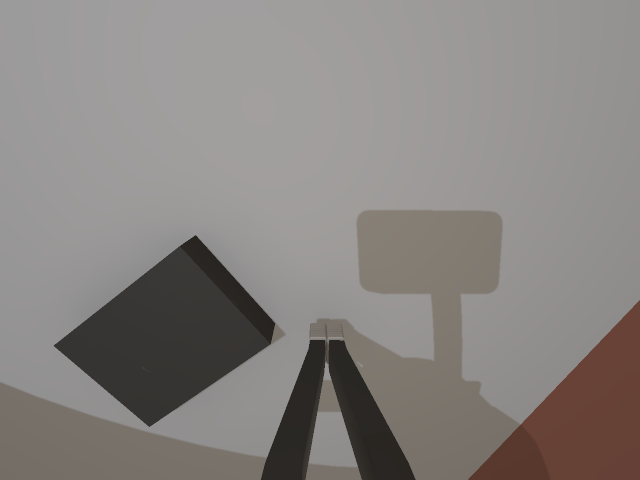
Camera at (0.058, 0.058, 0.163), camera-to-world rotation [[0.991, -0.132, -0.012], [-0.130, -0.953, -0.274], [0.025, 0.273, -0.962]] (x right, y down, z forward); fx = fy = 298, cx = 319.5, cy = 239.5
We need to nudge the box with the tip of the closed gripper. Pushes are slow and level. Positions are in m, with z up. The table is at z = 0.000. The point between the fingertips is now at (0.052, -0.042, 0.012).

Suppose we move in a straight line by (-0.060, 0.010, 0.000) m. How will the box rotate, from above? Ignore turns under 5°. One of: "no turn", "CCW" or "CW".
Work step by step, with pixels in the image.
The push goes from (325, 335) to (219, 333).
In the image, it goes mostly left.
The center of mass is at (171, 333).
The push's line passes through the center of mass.
Pushing left, through the center of mass, slides it with almost no turn.
Answer: no turn

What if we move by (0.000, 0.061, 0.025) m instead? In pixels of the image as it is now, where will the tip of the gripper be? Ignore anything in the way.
(310, 247)

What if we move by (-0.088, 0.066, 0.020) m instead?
(119, 260)
